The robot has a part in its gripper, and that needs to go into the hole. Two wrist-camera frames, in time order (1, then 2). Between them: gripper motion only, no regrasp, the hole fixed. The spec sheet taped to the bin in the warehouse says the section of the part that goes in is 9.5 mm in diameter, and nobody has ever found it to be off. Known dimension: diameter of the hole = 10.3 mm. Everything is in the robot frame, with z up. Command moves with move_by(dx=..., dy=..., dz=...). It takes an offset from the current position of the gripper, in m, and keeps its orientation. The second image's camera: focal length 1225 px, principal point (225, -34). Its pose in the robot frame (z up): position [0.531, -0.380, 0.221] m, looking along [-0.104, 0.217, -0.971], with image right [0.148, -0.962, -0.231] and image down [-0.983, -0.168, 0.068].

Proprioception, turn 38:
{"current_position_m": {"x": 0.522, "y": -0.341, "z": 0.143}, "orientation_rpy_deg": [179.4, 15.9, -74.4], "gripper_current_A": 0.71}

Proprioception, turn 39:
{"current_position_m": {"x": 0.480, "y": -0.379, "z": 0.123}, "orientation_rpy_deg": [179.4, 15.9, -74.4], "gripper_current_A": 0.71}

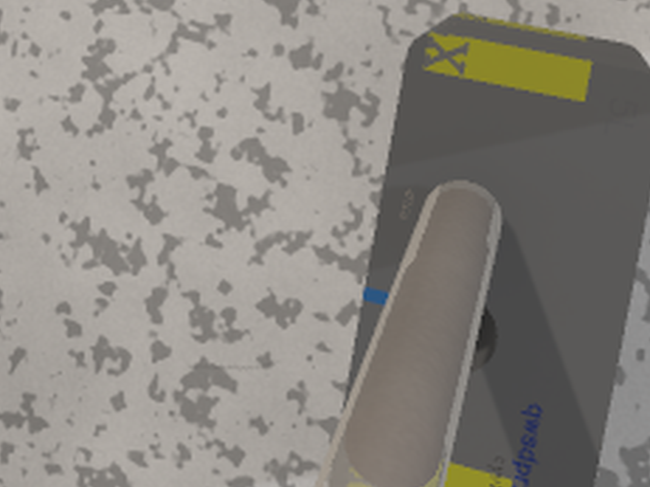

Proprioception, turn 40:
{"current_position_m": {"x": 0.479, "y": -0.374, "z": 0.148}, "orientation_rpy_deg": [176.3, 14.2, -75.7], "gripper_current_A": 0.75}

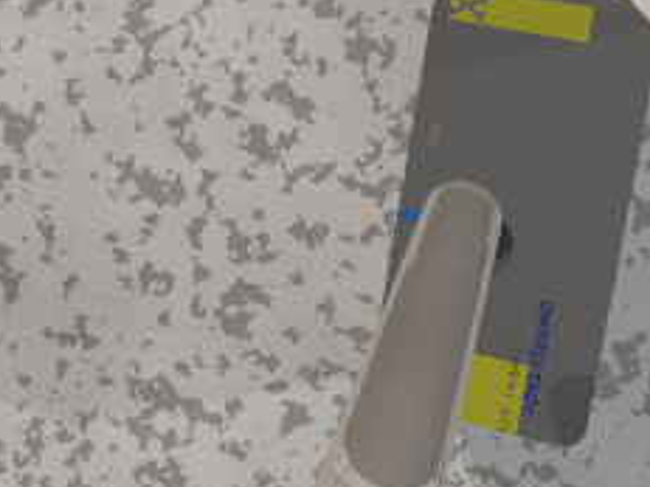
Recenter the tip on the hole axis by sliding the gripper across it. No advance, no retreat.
move_by(dx=-0.011, dy=-0.003, dz=0.000)
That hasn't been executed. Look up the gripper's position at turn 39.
{"x": 0.480, "y": -0.379, "z": 0.123}
